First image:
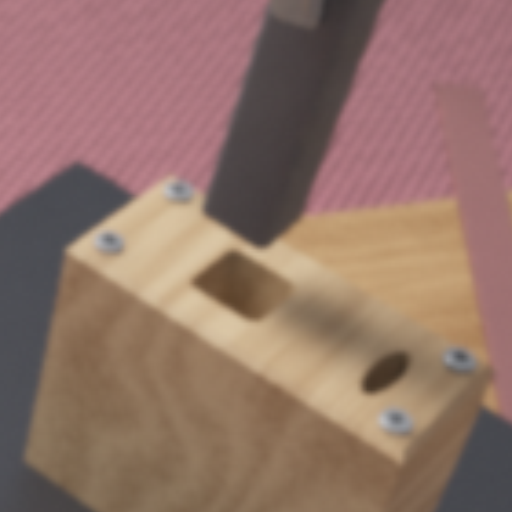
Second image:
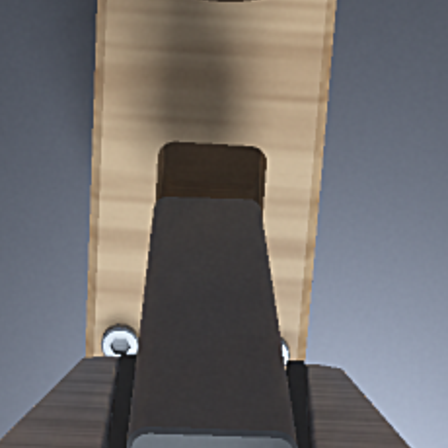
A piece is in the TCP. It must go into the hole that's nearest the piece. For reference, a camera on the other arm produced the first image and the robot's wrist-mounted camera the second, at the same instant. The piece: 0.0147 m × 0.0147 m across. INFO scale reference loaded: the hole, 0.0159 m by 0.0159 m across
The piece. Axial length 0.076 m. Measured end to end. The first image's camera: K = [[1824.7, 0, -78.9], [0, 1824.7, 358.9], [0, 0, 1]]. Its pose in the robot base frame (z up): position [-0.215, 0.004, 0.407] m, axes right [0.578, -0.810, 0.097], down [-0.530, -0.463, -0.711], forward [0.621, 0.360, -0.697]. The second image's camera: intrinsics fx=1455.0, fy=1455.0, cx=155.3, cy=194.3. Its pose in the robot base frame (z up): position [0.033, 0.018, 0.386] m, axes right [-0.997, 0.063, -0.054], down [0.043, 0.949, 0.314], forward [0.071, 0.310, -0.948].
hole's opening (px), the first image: [243, 285]
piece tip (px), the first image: [250, 215]
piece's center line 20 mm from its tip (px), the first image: [280, 131]
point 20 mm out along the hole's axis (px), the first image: [268, 202]
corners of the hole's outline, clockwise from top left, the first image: [185, 283], [233, 245], [301, 287], [254, 326]
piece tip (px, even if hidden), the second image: [206, 249]
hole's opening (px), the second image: [209, 195]
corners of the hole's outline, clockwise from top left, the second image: [158, 140], [268, 147], [260, 249], [153, 243]
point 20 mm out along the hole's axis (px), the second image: [207, 242]
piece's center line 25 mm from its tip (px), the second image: [207, 310]
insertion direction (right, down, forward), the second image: [0.05, -0.31, 0.95]
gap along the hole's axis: 1.54 cm
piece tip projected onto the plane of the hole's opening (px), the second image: [208, 212]
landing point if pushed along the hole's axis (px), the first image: [232, 278]
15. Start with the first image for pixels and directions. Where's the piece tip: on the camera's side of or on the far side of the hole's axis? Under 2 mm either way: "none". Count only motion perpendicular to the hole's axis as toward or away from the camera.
none
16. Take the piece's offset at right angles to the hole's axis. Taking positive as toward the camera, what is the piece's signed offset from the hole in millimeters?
-1.1 mm
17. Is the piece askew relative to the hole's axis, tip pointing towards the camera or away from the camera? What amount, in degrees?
2.5 degrees away
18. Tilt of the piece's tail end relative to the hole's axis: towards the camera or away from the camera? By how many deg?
2.5 degrees towards
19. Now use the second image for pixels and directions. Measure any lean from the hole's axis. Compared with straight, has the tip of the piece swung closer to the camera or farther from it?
farther
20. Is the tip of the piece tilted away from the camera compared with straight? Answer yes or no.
yes
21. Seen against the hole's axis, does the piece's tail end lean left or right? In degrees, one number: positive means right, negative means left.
1.3
